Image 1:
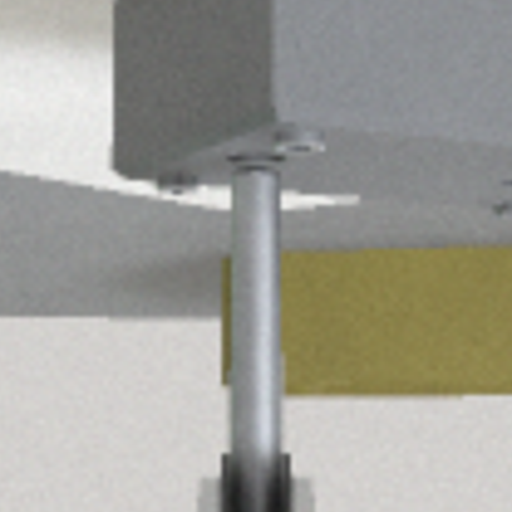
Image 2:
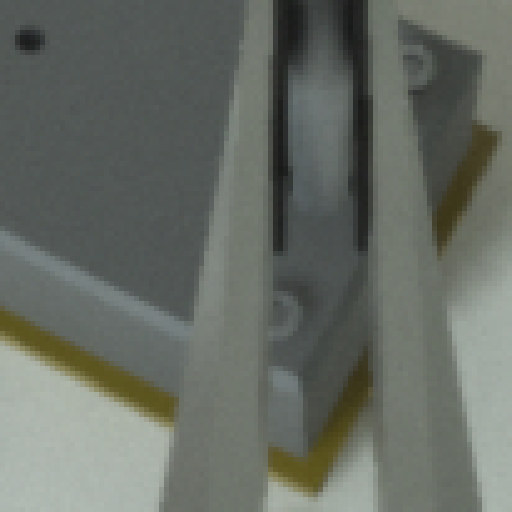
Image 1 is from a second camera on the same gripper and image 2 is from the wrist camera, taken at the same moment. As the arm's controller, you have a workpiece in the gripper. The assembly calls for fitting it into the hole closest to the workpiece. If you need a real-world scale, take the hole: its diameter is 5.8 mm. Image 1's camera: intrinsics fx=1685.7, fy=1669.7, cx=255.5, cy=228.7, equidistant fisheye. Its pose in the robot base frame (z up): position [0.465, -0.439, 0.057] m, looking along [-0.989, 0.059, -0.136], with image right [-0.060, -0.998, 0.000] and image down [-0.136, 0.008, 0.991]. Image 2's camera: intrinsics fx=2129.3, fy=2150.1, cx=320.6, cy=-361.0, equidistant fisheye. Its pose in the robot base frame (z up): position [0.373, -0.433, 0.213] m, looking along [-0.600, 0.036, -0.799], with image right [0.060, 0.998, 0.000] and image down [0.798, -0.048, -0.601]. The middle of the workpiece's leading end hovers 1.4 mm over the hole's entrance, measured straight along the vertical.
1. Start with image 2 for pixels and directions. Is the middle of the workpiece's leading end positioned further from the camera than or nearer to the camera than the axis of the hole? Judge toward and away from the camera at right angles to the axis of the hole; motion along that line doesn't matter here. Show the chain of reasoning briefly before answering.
Image 2: tip at (321, 193), hole at (320, 179)
Image 1: tip at (255, 169), hole at (256, 159)
Let g be the gap along the axis, d the offset away from image 2's camera, and s the offset to the right in image 2
s ≈ 0.1 mm
In image 2 it looks -1.3 mm out along the axis: 0.38 g + 0.92 d = -1.3
In image 1 it looks 1.0 mm out along the axis: 0.98 g + 0.18 d = 1.0
Solving: g = 1.4 mm, d = -2.0 mm
Answer: Nearer
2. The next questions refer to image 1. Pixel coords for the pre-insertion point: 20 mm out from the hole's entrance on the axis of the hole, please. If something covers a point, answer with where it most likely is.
(256, 353)
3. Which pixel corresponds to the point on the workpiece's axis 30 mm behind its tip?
(255, 465)
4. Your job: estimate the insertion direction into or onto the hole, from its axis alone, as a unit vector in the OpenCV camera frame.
[0.00, -0.99, 0.14]
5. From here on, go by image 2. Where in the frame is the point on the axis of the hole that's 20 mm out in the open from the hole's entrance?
(320, 89)
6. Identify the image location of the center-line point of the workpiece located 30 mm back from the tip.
(321, 52)
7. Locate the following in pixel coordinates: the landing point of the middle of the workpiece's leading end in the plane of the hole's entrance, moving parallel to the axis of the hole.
(321, 199)
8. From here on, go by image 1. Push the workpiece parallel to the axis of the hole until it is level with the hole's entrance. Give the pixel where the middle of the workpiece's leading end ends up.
(255, 155)
